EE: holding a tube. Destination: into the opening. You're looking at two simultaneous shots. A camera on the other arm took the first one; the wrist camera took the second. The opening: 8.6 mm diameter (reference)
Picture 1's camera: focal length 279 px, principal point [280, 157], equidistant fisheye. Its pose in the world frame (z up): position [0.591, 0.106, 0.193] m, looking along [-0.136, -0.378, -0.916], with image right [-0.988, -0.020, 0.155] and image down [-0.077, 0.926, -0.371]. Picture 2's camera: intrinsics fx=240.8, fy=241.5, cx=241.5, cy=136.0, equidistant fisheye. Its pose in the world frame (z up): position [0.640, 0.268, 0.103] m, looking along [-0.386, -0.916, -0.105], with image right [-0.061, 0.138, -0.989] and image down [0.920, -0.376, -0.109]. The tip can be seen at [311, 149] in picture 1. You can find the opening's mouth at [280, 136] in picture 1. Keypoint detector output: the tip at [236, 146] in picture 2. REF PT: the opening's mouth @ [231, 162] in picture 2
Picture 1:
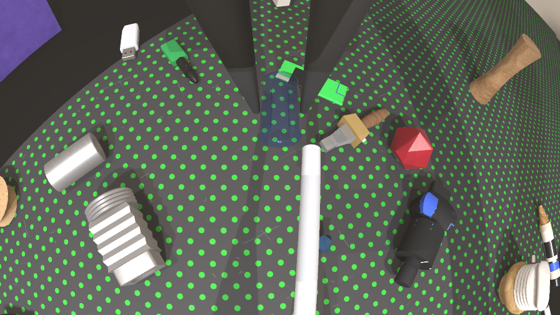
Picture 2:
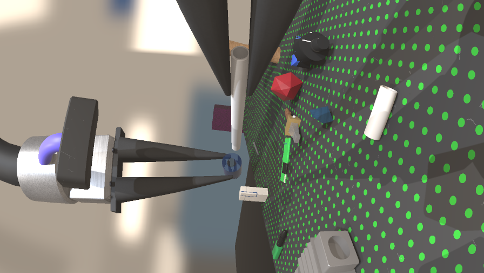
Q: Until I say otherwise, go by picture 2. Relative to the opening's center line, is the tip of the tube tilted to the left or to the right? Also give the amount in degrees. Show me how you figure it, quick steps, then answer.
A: Tip at [236, 146]
50 mm back along its center line: [236, 127]
If it were straight, that would be at [235, 123]
The difference has a component of 1.5 px to the right
At about 1.34 px/mm, that's 1.5 / 1.34 = 1.1 mm
Its back end leans asin(1.1 / 50) = 1° that way, so its tip points to the left
=> left, 1°

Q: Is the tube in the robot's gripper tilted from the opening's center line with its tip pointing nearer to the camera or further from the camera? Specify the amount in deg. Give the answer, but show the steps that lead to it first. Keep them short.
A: If it were straight, the tube would be seen about 20° from end-on
It's seen about 16° from end-on
Its back end leans 20 - 16 = 4° nearer to the camera, so its tip points further from the camera
=> further, 4°

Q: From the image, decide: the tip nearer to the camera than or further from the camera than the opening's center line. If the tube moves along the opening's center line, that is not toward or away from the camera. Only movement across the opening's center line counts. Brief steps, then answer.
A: Picture 2: tip at [236, 146], opening at [231, 162]
Picture 1: tip at [311, 149], opening at [280, 136]
Let g be the gap along the axis, d the offset away from picture 2's camera, and s the offset to the right in picture 2
s ≈ 5.0 mm
In picture 2 it looks 14.2 mm out along the axis: 0.29 g + 0.96 d - 0.04 s = 14.2
In picture 1 it looks 5.5 mm out along the axis: 0.83 g + 0.01 d + 0.56 s = 5.5
Solving: g = 3.1 mm, d = 14.1 mm
=> further

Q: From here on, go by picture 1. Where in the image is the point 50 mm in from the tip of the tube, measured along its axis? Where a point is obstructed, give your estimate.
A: [307, 263]

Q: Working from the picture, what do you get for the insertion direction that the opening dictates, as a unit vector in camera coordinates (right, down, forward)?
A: [0.00, -0.87, 0.49]

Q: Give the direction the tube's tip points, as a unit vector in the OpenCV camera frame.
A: [0.07, -0.88, 0.47]

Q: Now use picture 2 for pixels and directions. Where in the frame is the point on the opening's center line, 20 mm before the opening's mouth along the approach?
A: [231, 155]

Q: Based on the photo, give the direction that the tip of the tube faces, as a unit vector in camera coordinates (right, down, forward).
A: [-0.04, 0.32, 0.95]

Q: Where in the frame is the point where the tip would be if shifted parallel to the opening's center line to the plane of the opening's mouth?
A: [236, 147]

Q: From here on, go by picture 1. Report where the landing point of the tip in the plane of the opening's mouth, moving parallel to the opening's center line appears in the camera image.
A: [311, 143]
